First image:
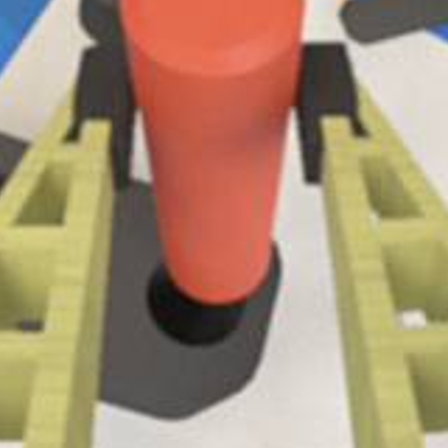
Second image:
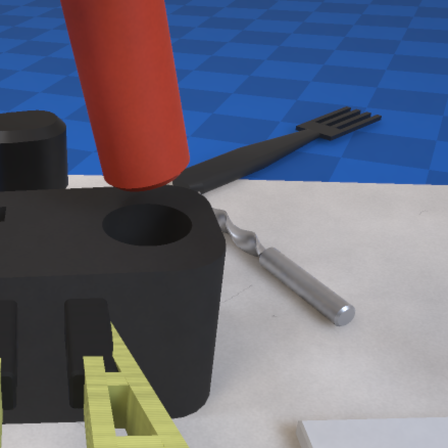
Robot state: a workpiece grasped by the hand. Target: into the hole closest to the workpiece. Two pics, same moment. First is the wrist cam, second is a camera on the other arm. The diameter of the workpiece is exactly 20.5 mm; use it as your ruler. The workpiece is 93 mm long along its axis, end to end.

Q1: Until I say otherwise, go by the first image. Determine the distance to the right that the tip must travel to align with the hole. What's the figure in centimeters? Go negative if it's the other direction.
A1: -0.25
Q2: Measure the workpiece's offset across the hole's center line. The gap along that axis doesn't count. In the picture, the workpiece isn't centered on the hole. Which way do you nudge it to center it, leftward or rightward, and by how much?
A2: Leftward, 2.5 mm
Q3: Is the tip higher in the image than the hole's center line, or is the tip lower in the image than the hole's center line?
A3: Higher
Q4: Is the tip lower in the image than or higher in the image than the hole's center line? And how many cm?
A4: Higher, 0.67 cm
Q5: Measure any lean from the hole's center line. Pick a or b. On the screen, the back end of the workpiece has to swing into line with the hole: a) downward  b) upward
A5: a
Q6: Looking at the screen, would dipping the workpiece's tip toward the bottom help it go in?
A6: No
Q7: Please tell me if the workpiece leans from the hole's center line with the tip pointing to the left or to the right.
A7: Right
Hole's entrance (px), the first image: (196, 297)
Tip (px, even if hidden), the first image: (217, 255)
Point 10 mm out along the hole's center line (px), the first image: (205, 286)
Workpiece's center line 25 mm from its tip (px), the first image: (217, 211)
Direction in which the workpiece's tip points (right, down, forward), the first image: [0.01, 0.51, 0.86]
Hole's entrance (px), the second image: (146, 223)
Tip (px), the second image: (147, 174)
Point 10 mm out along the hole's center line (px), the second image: (148, 184)
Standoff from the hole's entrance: 0.94 cm
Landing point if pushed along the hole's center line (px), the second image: (146, 209)
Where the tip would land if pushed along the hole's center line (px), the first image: (208, 267)
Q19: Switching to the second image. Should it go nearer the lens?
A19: Yes
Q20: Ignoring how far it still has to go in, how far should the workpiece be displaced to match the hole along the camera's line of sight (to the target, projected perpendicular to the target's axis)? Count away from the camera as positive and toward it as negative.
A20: -7.2 mm
